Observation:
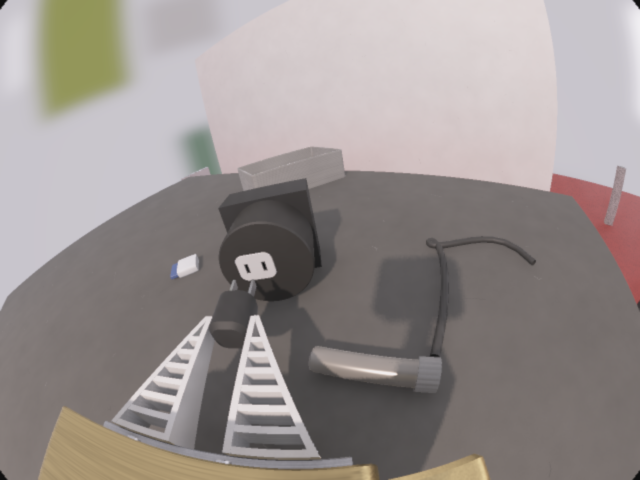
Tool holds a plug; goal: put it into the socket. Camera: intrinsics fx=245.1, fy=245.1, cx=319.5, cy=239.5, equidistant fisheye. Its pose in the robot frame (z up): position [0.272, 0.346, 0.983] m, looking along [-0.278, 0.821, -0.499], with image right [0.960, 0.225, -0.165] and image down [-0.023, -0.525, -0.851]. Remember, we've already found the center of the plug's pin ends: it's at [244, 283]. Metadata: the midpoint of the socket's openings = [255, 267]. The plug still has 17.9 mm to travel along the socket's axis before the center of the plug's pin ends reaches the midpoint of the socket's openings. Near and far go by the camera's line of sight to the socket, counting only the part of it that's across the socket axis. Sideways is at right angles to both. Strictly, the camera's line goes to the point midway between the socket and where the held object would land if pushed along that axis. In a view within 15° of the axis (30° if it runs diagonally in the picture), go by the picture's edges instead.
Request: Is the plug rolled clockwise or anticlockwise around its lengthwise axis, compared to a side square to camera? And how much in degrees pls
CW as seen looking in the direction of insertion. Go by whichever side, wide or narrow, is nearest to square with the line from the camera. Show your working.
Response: Across its tip, its midline runs from [234, 283] to [255, 282]
Square to the camera, that would run from [234, 279] to [255, 286]
So it's rolled about 27° anticlockwise
Answer: anticlockwise, 27°

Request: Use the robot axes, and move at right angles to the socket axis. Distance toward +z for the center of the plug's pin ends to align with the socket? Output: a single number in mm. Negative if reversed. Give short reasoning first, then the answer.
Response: Move to the right ≈ 4.2 mm, along [0.82, 0.24, -0.52]
Move away from the viewer ≈ -0.9 mm, along [-0.50, -0.15, -0.85]
z: 4.2 × -0.52 + -0.9 × -0.85 = -1.4 mm
Answer: -1.4

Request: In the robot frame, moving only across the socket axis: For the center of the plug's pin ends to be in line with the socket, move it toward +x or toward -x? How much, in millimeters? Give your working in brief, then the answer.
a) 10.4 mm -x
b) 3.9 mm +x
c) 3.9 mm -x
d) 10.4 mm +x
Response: Move to the right ≈ 4.2 mm, along [0.82, 0.24, -0.52]
Move away from the viewer ≈ -0.9 mm, along [-0.50, -0.15, -0.85]
x: 4.2 × 0.82 + -0.9 × -0.5 = 3.9 mm
Answer: b

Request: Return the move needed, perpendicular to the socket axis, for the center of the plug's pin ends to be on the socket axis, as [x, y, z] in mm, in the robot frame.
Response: [3.9, 1.1, -1.4]

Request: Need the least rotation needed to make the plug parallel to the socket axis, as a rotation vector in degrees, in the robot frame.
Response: [0, 0, 0]
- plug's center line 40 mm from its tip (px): [231, 331]
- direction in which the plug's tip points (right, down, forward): [-0.06, -0.50, 0.87]
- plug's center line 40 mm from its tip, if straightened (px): [231, 331]
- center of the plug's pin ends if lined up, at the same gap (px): [251, 283]
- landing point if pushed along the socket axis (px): [249, 266]
